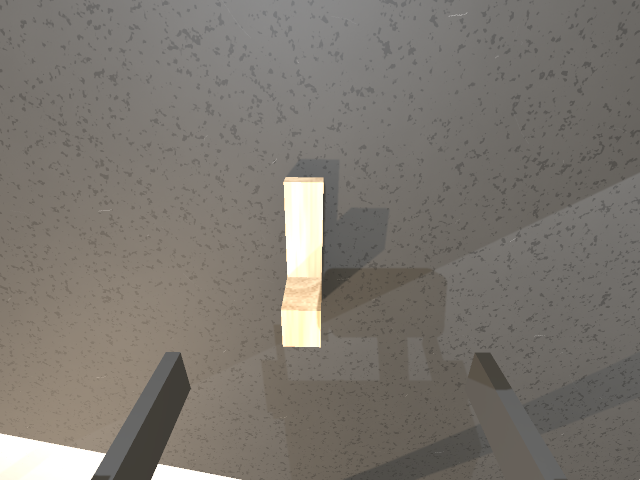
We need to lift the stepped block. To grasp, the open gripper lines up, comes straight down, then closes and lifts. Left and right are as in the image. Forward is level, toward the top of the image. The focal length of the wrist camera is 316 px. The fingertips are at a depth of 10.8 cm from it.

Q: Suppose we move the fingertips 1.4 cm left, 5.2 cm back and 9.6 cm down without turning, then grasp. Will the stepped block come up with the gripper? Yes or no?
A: No

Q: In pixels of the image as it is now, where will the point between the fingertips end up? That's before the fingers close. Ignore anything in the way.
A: (305, 308)

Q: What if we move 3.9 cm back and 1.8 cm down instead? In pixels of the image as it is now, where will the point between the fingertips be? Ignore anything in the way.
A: (325, 398)

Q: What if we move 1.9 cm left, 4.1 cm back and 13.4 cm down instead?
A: (301, 266)
